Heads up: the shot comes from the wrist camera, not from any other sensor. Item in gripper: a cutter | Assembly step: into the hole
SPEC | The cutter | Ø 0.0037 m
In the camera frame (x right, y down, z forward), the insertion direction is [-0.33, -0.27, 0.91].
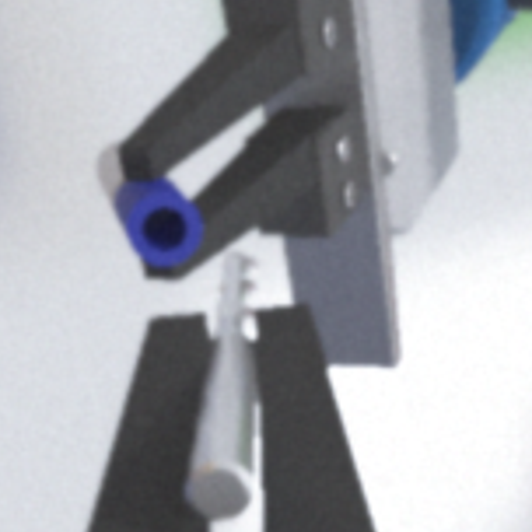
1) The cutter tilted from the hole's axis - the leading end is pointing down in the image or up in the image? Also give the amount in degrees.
Down, 0.9 deg

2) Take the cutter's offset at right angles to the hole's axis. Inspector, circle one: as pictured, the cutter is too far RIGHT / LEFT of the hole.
Right

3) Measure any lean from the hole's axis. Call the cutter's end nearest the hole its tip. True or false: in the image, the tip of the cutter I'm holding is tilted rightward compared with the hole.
True

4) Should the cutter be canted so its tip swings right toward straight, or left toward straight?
Left
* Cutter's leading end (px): (241, 262)
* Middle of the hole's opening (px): (164, 229)
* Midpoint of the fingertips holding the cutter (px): (233, 330)
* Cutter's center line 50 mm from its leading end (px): (224, 445)
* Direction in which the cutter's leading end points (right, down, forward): [-0.13, -0.27, 0.96]
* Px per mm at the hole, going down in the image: 8.5

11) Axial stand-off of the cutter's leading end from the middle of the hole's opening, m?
Can't tell exactly when looking along the axis: probably 0.016 to 0.031 m. A side view would settle it.
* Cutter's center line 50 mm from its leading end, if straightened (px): (395, 441)
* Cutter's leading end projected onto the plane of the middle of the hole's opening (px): (210, 225)
